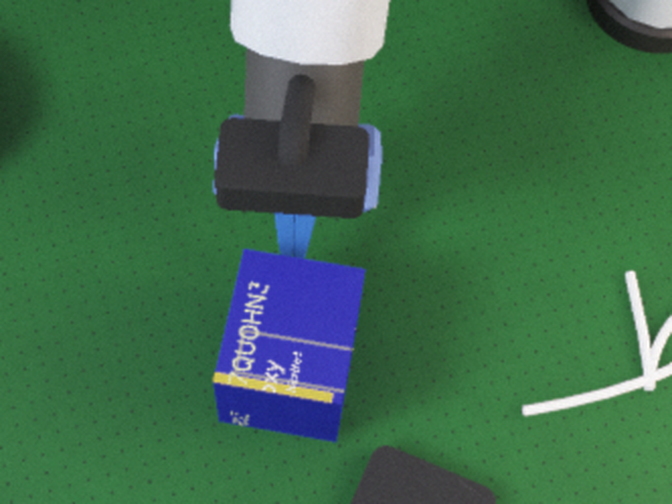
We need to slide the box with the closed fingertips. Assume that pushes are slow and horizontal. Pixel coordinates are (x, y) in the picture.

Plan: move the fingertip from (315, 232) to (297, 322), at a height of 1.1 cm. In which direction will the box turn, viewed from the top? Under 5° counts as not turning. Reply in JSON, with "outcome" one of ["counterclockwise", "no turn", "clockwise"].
{"outcome": "no turn"}
